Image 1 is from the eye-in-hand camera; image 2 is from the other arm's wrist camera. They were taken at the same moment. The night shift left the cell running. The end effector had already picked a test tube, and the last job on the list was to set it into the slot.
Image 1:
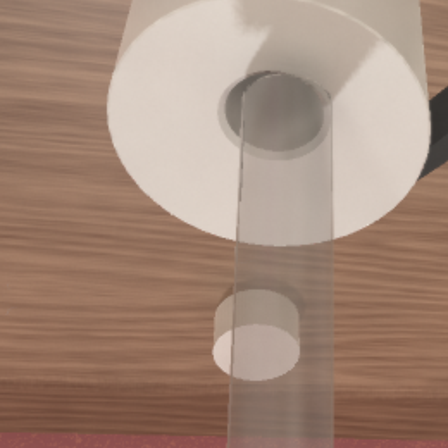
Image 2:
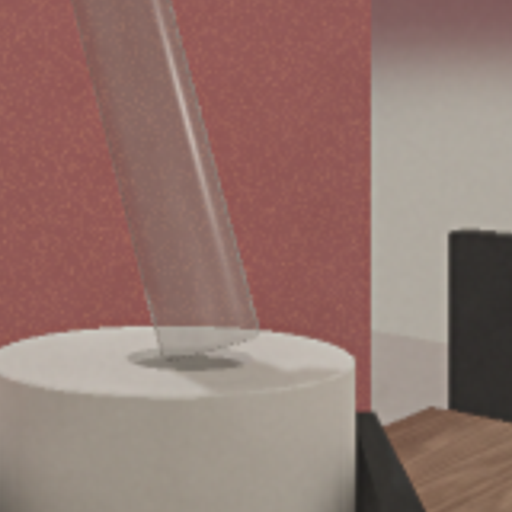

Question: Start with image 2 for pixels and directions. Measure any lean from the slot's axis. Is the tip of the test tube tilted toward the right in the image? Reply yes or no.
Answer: yes
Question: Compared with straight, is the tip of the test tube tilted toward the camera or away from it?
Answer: The tip is tilted 9.7° toward the camera.
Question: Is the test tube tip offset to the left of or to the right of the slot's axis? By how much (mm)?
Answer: 3.4 mm right
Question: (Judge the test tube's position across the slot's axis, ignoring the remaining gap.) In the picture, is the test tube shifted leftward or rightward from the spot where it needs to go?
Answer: It's shifted rightward.
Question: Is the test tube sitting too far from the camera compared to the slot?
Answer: No
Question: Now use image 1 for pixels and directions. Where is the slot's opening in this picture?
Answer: (274, 117)
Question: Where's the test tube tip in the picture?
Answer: (288, 98)
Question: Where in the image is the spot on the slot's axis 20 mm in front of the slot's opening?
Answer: (268, 191)
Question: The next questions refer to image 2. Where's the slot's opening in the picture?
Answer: (189, 358)
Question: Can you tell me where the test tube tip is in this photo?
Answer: (212, 350)
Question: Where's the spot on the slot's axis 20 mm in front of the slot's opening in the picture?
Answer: (189, 227)
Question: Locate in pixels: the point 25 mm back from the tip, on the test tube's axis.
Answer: (170, 188)
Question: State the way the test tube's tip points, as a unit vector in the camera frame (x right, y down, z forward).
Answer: [0.25, 0.95, -0.20]
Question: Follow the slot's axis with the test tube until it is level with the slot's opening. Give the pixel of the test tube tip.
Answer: (212, 365)
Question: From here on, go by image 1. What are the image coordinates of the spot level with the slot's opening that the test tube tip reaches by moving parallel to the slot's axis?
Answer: (288, 90)
